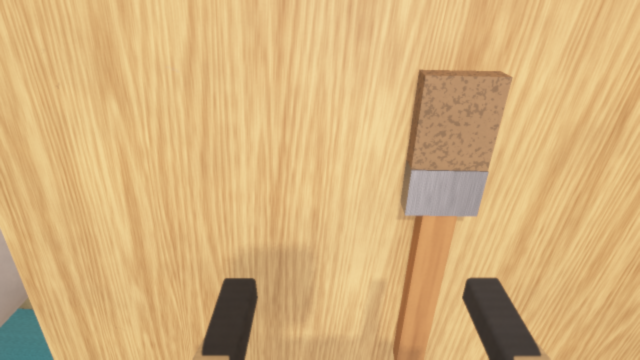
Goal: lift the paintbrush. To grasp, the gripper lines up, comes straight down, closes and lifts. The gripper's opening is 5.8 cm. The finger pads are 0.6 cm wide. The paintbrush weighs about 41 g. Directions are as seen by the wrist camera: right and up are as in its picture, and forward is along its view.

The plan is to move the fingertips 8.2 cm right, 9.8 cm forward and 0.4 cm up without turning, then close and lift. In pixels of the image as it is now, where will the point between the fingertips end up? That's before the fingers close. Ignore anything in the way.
(490, 227)

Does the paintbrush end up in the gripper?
No
